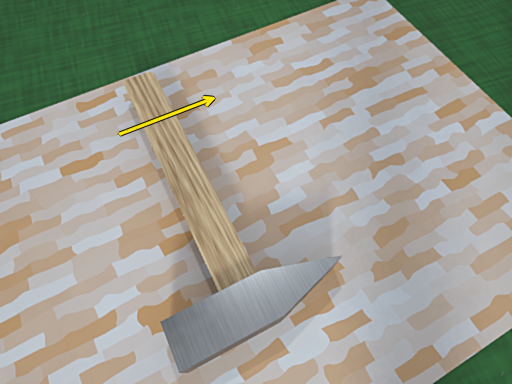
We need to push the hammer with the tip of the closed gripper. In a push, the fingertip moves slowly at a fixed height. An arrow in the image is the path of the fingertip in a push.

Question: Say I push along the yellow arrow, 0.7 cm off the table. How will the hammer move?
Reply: It slides, and turns clockwise by about 25° (seen from above).
